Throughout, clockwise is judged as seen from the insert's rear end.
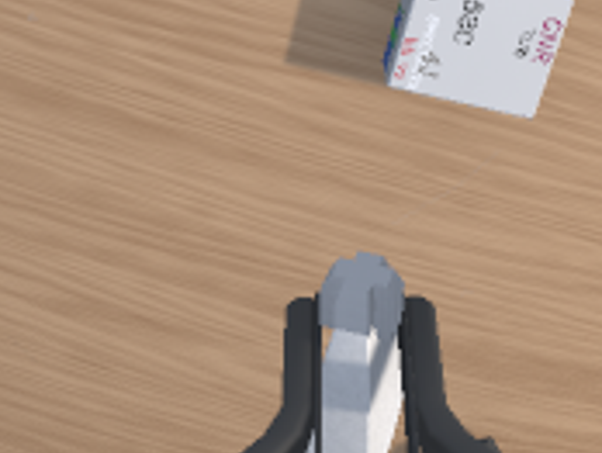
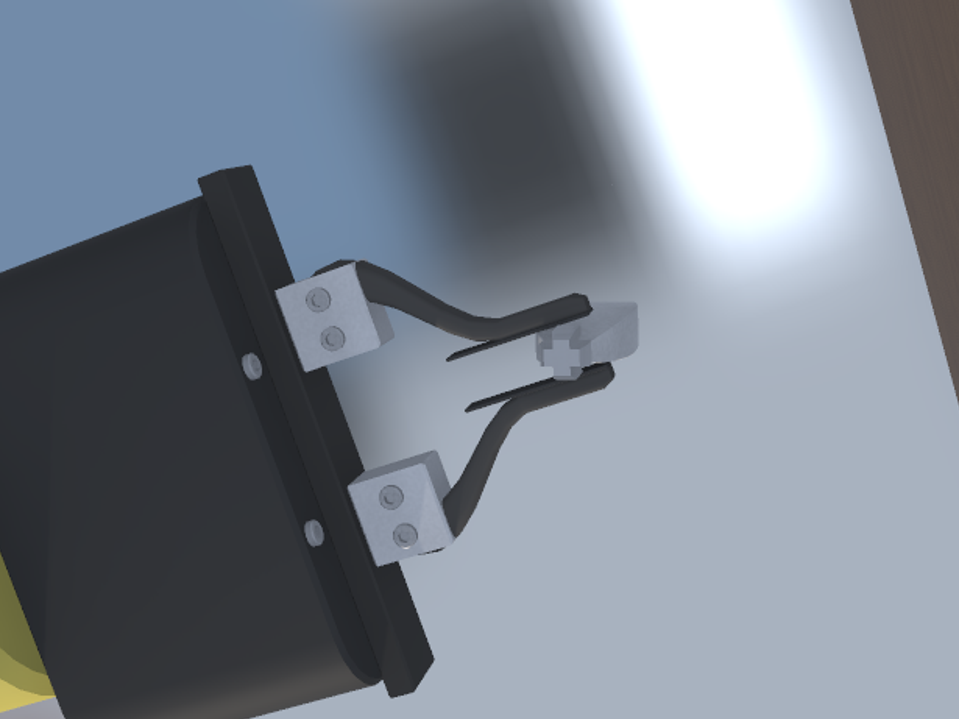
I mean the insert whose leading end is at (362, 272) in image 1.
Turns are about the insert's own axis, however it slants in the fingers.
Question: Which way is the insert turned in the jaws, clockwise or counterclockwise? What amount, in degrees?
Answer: 18° counterclockwise
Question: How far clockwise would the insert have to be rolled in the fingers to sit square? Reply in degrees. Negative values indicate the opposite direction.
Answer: +18
